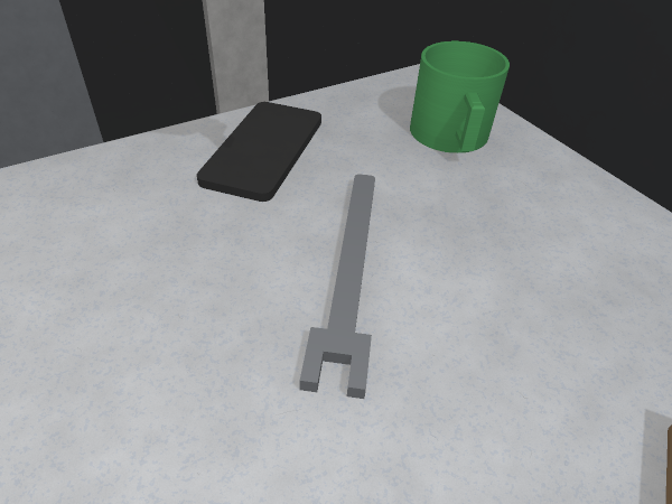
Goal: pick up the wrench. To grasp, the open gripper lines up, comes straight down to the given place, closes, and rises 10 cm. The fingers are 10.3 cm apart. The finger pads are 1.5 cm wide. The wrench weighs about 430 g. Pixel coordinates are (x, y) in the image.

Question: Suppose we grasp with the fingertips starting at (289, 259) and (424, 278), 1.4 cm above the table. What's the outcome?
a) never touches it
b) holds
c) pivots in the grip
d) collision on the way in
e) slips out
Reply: a
